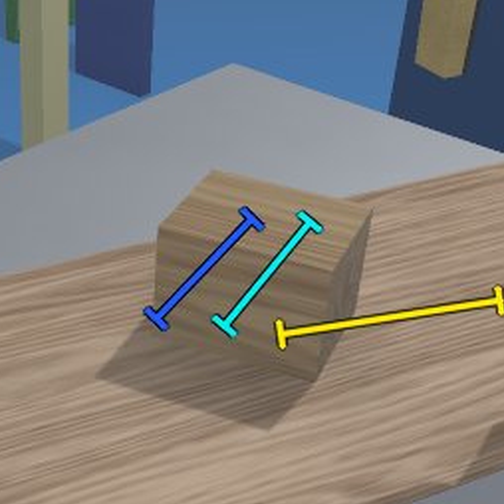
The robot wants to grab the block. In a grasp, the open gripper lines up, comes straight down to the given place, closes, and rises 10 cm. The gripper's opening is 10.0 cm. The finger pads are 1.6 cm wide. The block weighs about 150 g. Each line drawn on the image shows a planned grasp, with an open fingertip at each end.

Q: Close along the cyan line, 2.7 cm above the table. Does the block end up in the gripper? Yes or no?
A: Yes
